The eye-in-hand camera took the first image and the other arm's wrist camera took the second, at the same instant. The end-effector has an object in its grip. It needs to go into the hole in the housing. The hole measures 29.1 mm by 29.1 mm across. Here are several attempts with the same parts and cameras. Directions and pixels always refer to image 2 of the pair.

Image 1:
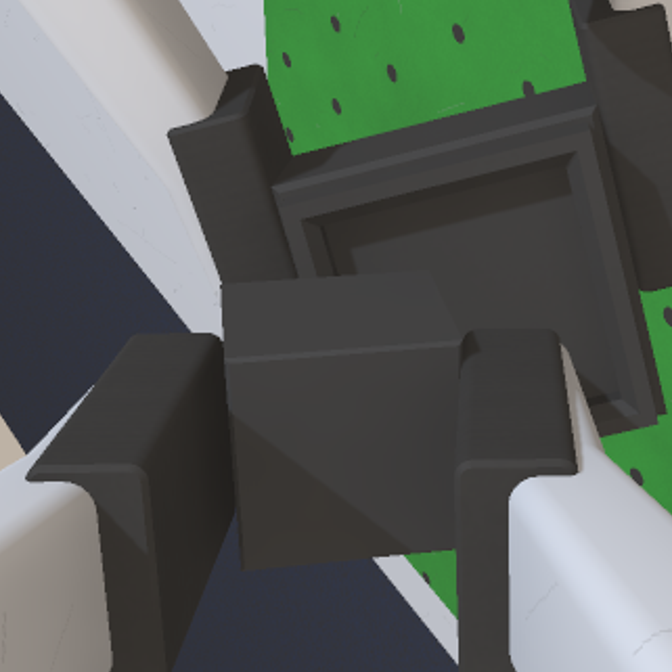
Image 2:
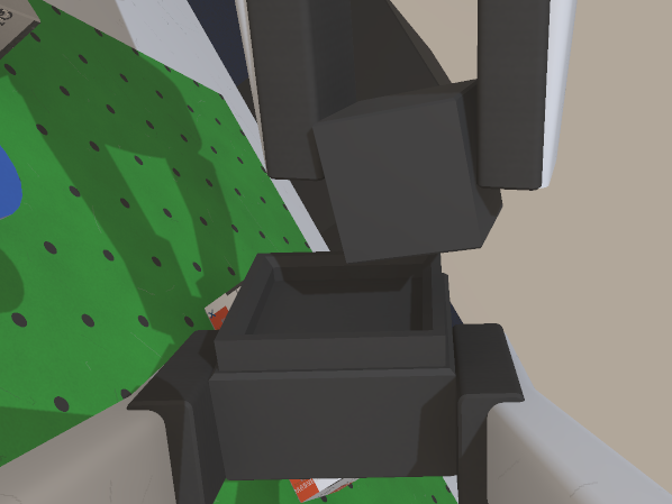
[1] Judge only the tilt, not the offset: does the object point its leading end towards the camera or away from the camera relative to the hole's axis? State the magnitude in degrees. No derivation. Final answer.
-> towards, 6°

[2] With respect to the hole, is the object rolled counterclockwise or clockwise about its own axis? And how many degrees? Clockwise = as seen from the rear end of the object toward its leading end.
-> clockwise, 13°

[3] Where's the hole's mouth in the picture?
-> [340, 289]

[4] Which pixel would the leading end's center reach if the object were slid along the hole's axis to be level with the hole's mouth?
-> [430, 289]

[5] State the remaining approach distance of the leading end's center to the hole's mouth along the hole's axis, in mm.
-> 10 mm

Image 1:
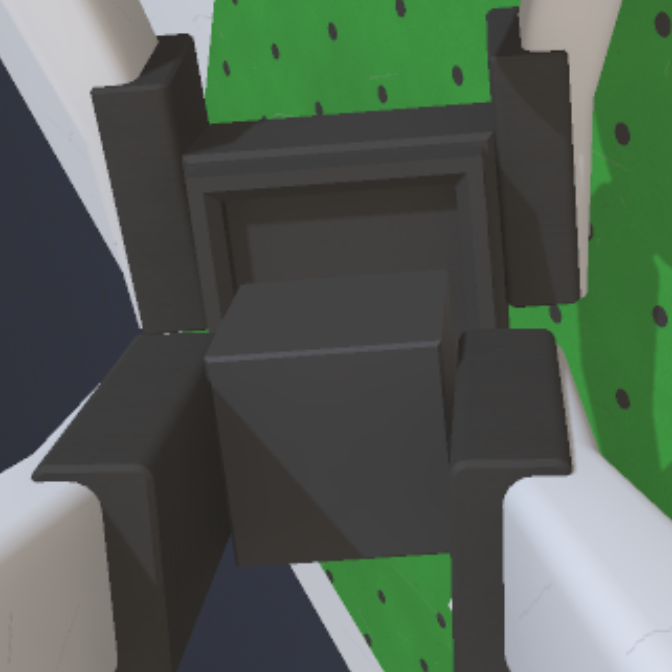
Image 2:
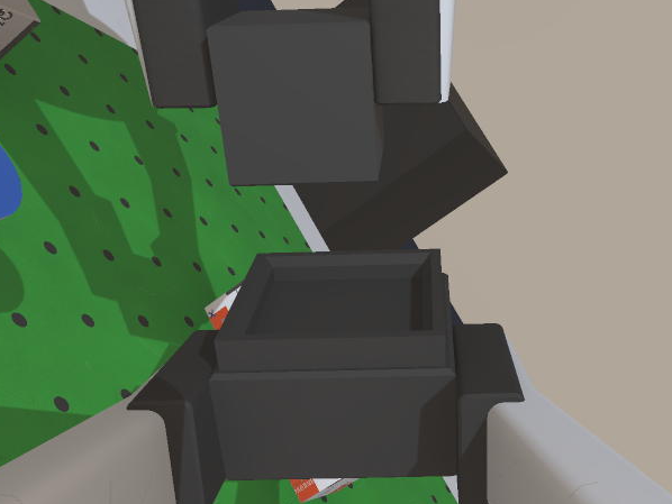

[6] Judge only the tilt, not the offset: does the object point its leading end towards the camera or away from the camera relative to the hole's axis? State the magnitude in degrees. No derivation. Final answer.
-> 0°

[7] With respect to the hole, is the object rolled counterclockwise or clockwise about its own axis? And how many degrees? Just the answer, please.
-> 0°

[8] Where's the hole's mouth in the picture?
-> [340, 289]

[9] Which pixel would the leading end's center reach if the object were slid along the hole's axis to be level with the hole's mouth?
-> [324, 290]

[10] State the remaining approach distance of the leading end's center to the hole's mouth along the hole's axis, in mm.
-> 23 mm

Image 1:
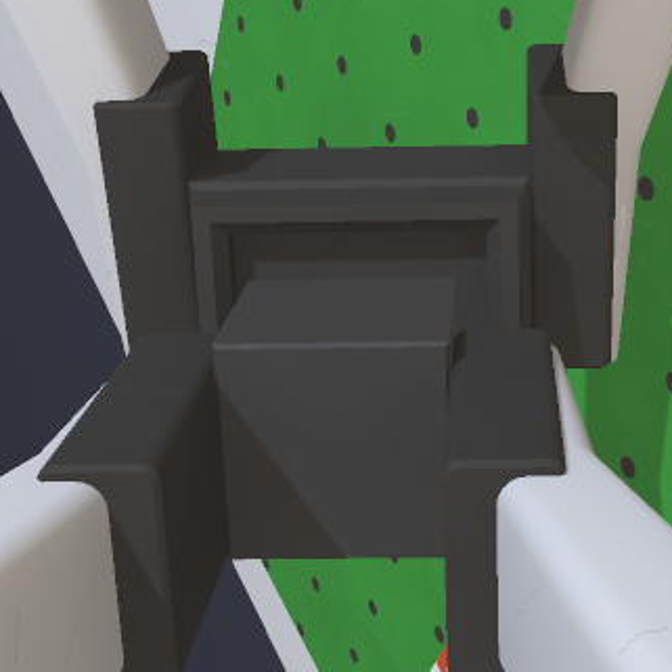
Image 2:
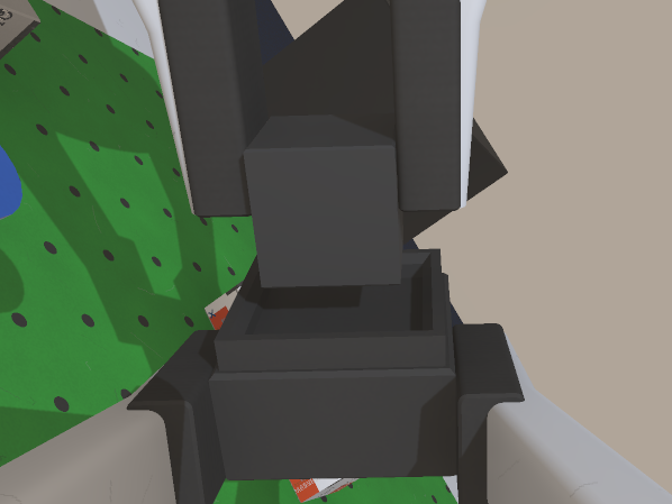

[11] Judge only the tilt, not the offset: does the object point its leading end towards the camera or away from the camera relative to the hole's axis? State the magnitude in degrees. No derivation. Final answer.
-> 0°

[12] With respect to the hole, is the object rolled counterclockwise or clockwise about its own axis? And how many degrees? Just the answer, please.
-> 0°

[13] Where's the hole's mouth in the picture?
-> [340, 289]

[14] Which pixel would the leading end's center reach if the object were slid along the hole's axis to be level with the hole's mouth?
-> [340, 289]

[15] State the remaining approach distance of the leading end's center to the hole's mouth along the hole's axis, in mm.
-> 5 mm
